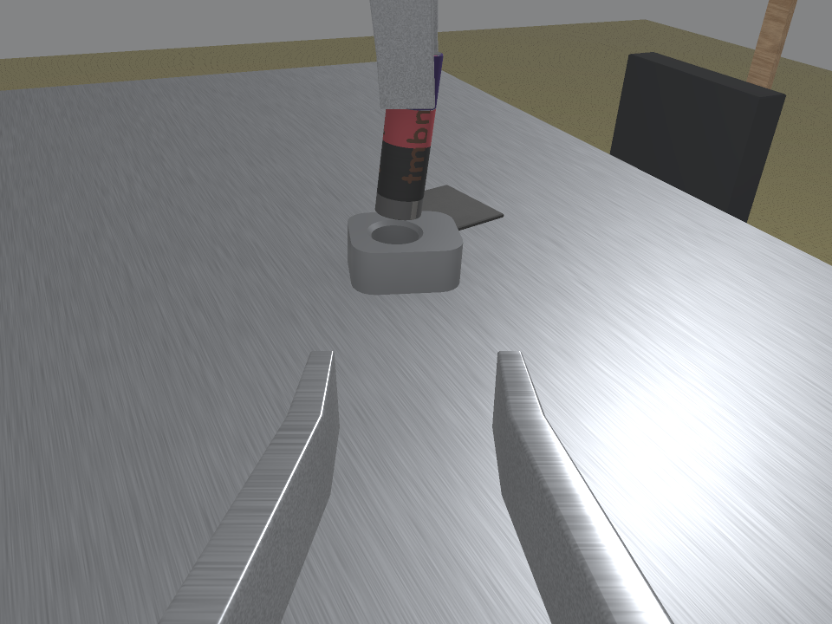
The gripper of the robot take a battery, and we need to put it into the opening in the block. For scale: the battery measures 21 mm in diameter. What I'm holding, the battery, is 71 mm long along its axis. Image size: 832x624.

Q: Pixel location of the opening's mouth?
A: (395, 231)
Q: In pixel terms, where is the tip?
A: (398, 212)
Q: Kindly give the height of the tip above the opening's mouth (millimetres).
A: 10
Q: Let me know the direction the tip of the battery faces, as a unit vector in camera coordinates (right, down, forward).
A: [-0.13, 0.88, 0.45]
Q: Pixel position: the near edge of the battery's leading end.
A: (397, 220)
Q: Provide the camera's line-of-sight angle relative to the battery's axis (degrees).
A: 71
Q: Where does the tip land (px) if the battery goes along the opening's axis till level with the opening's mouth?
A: (397, 231)
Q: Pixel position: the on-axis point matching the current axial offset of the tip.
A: (395, 212)
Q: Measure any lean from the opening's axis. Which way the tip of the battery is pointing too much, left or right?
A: It points too much to the left.
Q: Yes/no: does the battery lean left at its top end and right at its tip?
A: no
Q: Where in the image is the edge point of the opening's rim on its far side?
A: (395, 221)
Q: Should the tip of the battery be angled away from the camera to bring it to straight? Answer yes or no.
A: yes
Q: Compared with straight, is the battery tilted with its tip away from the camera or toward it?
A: It's tilted with its tip toward the camera.
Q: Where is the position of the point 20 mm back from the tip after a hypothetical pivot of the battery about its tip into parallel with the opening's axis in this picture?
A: (399, 170)
